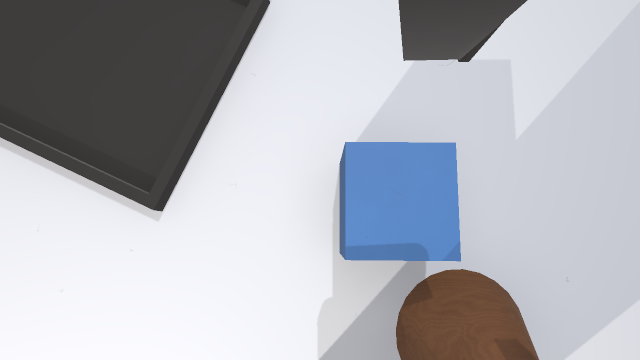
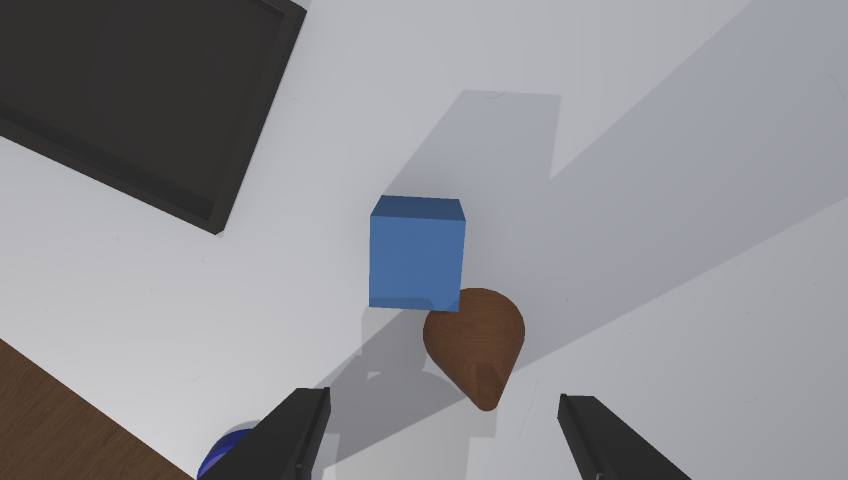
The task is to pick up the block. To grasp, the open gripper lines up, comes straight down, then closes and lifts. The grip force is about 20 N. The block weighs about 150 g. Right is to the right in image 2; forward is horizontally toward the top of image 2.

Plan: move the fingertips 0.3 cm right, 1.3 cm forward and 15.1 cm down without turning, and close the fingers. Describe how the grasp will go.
A finger hits the block on the way in.

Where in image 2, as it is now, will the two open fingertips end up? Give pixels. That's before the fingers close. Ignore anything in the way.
(391, 214) and (491, 217)
